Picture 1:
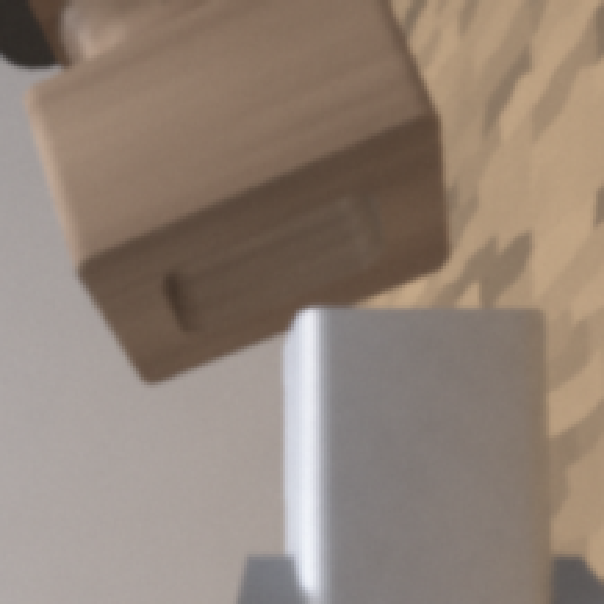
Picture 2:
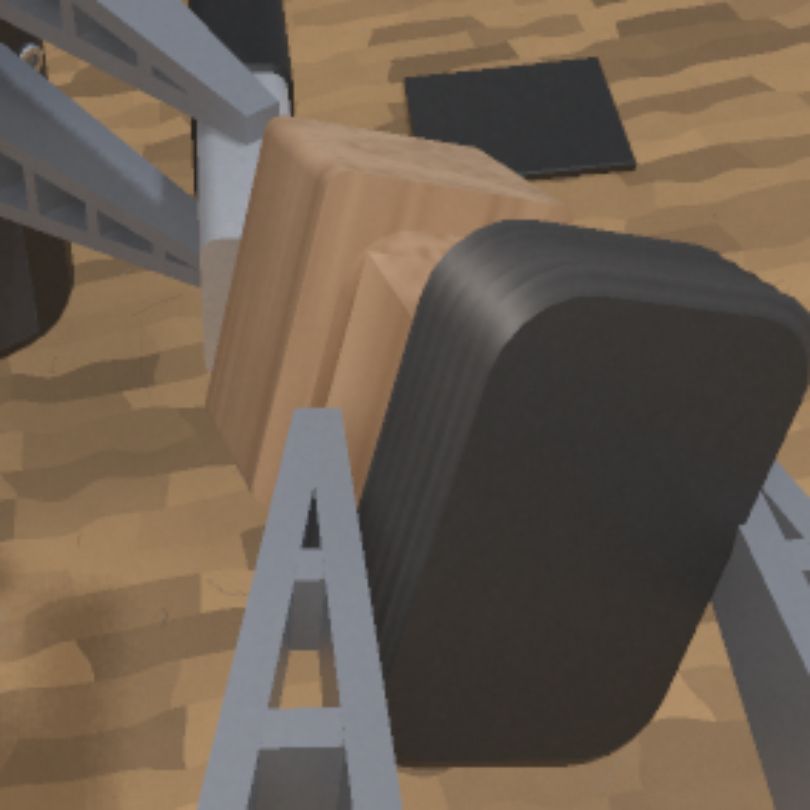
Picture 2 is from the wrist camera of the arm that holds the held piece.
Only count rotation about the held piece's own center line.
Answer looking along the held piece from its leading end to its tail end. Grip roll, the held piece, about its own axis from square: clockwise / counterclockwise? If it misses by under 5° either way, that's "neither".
counterclockwise
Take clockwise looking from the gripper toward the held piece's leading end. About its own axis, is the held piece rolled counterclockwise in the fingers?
no
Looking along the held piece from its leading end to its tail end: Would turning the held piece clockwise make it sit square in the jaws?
yes
